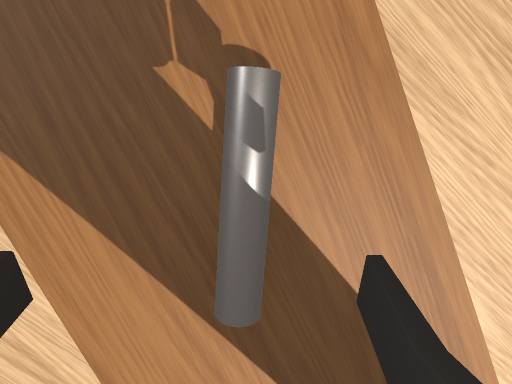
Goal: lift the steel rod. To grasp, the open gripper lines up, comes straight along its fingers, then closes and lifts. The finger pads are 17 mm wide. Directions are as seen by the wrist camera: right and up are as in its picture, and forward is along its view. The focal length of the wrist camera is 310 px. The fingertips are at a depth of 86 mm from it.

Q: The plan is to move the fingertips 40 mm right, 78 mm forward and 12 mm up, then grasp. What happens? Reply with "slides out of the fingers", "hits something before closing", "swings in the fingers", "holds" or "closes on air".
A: holds

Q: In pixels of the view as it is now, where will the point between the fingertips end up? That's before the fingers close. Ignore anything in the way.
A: (299, 214)

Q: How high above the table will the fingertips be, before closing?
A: 16 mm

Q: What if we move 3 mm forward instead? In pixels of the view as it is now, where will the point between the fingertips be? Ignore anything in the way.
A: (195, 275)

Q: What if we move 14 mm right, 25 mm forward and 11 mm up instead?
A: (246, 229)
